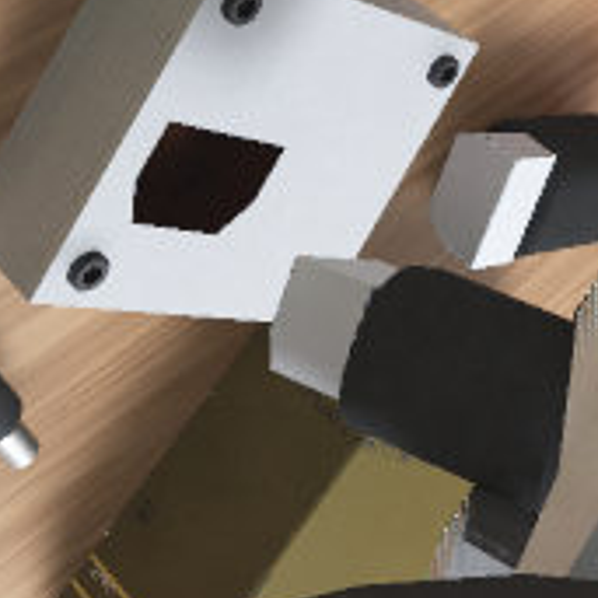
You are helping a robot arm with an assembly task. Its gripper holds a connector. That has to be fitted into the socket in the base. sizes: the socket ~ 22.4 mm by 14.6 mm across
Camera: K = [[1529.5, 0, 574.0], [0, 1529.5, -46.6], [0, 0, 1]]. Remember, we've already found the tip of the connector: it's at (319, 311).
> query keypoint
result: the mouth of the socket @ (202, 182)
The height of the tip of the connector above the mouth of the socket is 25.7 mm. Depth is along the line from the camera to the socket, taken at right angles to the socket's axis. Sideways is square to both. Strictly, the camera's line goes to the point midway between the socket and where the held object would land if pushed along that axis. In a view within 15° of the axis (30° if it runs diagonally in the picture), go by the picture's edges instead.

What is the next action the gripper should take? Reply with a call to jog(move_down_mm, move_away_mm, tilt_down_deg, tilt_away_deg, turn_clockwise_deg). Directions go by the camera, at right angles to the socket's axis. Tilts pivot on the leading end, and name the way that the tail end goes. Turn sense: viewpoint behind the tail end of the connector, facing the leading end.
jog(-2.0, -2.2, 17, -6, -2)
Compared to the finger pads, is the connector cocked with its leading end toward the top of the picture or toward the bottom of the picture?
Down
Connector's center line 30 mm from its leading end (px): (534, 403)
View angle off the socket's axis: 51°
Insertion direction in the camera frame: [-0.71, -0.44, 0.55]
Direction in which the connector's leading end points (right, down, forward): [-0.89, -0.26, 0.38]
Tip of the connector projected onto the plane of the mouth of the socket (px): (199, 200)
